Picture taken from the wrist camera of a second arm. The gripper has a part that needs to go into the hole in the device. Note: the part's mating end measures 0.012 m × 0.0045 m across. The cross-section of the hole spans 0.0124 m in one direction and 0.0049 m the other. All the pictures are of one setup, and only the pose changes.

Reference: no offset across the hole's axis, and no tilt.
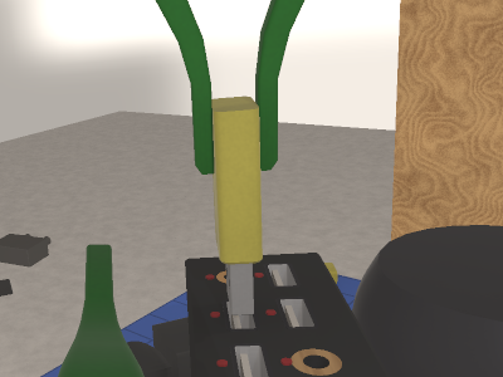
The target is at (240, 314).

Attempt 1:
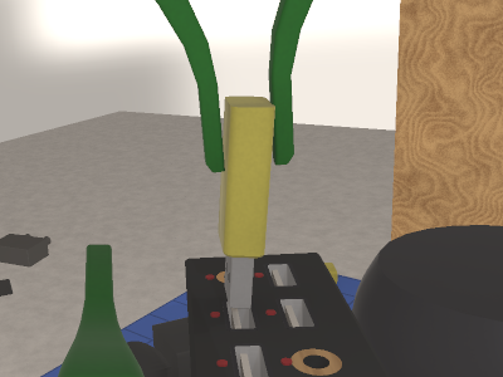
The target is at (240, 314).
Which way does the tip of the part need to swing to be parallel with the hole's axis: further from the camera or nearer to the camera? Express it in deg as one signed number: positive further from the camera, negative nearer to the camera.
1.6
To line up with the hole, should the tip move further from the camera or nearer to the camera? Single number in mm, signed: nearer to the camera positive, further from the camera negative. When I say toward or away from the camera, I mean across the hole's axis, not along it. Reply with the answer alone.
3.3
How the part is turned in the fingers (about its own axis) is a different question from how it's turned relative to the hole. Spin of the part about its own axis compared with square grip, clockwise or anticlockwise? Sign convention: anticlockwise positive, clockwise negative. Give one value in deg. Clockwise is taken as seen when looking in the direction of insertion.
0.1

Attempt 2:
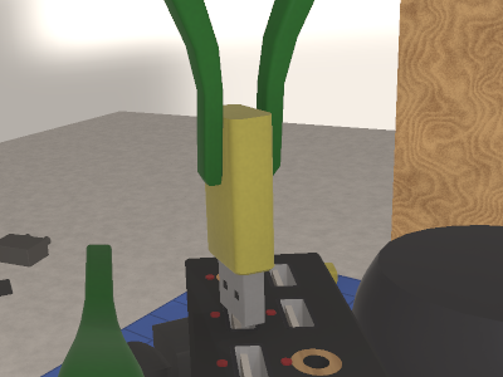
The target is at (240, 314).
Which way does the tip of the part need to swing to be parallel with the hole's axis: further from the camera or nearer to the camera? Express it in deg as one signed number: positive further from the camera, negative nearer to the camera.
0.0
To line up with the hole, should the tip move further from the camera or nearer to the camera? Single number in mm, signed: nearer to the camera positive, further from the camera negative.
-2.9
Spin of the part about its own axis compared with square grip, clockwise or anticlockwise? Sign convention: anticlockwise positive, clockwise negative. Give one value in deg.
0.0

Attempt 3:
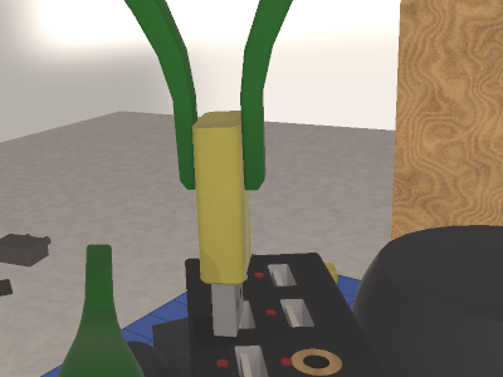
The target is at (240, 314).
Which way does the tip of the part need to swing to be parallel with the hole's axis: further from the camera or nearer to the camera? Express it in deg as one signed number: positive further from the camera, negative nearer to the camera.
0.0
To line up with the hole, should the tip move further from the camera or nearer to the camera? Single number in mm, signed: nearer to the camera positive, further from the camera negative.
-5.7
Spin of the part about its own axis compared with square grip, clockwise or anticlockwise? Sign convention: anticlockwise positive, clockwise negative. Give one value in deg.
0.0

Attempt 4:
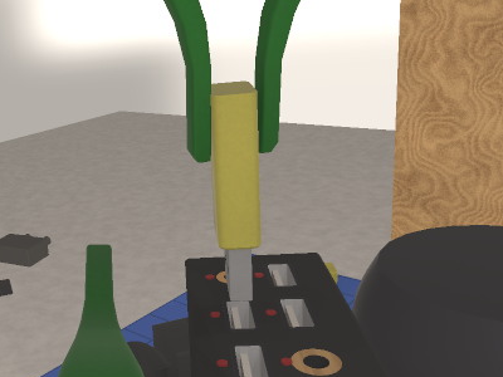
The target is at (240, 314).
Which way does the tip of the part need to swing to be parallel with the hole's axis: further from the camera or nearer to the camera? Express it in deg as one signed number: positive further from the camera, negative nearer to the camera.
-0.3
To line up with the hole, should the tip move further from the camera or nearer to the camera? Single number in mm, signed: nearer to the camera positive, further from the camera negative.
0.1
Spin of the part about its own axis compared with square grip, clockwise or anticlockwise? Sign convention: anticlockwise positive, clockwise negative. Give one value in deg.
-19.0

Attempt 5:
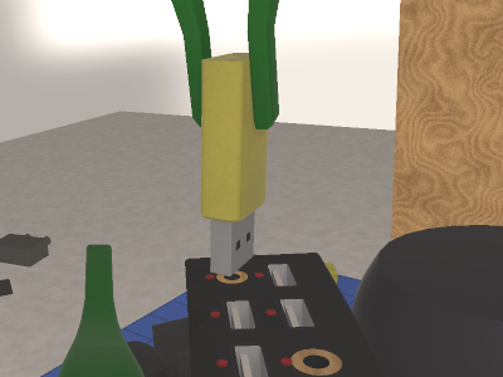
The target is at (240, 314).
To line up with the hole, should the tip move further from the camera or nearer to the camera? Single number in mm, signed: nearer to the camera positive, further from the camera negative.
-0.8
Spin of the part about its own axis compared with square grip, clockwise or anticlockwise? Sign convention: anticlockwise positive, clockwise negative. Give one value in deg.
0.0

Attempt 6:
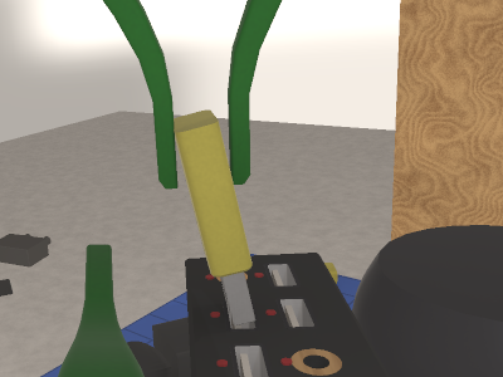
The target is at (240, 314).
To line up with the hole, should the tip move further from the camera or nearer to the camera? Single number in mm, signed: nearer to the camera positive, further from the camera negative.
-0.2
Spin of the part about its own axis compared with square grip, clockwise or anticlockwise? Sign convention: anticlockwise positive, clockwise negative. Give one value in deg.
3.6

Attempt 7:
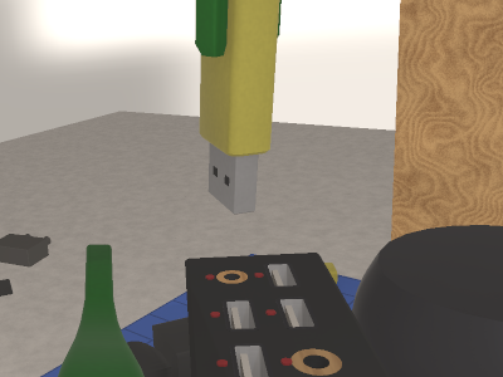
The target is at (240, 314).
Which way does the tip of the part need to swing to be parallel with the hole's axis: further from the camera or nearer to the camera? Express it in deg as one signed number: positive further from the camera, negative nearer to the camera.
-5.0
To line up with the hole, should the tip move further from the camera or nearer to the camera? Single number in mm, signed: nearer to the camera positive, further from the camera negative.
-4.2
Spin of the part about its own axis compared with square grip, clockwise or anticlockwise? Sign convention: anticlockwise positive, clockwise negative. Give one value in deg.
-26.6
